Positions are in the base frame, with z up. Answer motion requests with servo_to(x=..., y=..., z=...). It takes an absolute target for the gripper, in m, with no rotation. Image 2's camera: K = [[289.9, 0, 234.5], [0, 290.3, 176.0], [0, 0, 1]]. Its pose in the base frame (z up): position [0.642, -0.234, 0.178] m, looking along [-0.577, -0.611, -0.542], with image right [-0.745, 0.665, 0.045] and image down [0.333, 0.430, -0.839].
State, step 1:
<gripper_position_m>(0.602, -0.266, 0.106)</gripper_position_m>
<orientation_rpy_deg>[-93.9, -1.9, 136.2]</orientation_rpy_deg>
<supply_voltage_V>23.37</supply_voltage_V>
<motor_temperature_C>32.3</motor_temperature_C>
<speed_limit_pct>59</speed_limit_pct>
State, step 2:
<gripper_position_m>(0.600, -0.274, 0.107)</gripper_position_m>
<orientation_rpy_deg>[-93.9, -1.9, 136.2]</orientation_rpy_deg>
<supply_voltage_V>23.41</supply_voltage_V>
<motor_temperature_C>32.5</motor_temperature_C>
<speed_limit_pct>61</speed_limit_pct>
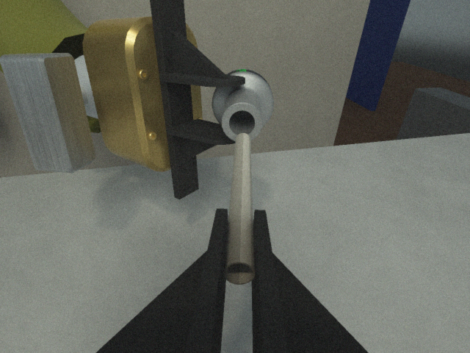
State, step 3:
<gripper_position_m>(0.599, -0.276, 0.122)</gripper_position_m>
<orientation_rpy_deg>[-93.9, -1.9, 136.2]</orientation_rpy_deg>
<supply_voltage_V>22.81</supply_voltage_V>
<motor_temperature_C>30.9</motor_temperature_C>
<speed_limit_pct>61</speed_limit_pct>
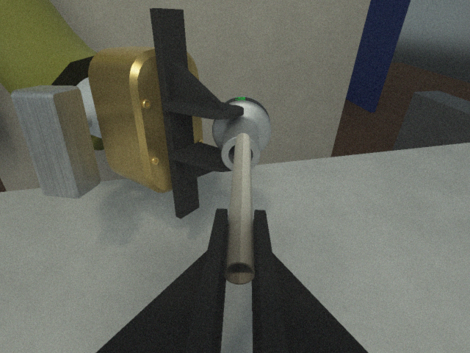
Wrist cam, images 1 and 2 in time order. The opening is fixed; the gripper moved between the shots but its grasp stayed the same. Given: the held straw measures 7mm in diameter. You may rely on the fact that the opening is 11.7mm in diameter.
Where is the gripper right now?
(0.599, -0.276, 0.122)
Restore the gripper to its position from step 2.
servo_to(x=0.600, y=-0.274, z=0.107)
